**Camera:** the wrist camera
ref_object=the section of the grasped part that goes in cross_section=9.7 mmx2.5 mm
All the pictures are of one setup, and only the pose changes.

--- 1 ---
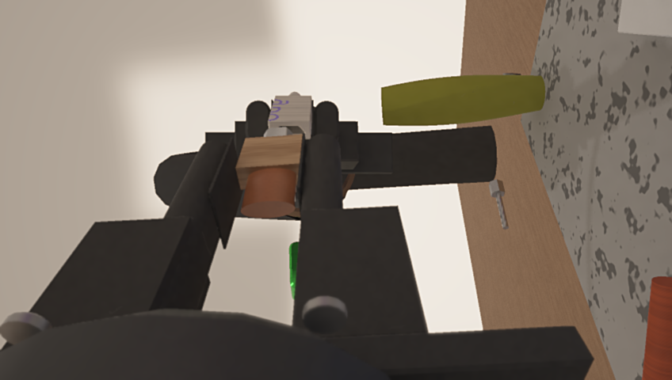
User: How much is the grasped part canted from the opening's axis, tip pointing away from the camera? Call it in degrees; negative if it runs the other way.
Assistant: -2.3
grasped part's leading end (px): [277, 130]
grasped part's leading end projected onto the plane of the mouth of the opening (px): [278, 126]
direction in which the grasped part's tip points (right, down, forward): [-0.05, -0.60, 0.80]

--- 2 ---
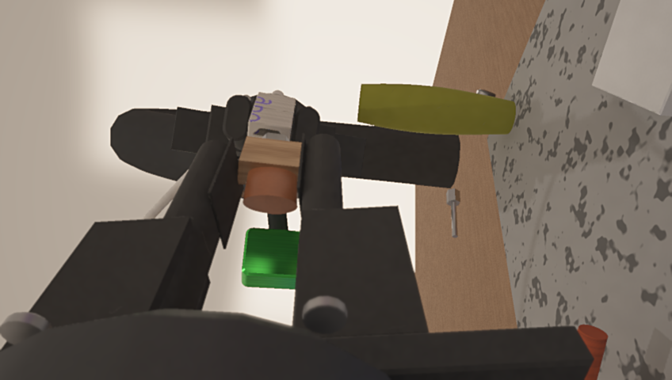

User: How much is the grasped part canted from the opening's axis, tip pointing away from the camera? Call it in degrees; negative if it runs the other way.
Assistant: +7.1
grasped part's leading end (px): [276, 136]
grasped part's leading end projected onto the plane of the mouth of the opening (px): [276, 135]
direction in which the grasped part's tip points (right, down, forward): [-0.09, -0.52, 0.85]

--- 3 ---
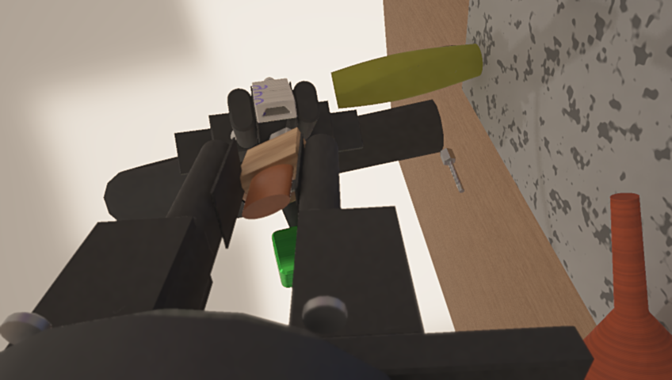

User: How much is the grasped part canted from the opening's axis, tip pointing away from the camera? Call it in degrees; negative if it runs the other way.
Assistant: +1.7
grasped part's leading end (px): [280, 133]
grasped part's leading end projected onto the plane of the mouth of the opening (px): [277, 118]
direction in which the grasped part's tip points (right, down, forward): [-0.02, -0.56, 0.83]

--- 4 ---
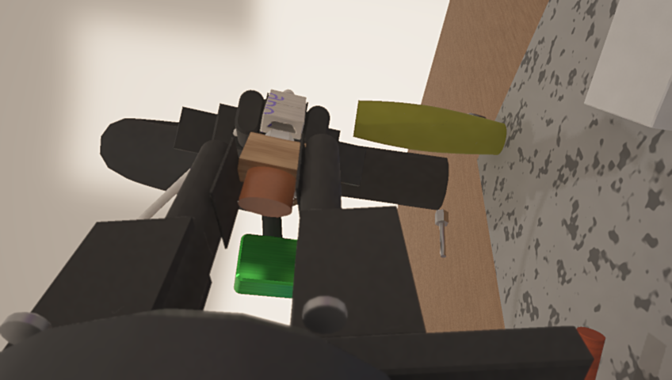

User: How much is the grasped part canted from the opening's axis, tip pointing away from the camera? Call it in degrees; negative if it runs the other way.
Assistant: 0.0
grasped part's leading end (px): [280, 133]
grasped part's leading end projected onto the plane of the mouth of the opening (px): [281, 127]
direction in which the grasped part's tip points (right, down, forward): [-0.02, -0.56, 0.83]
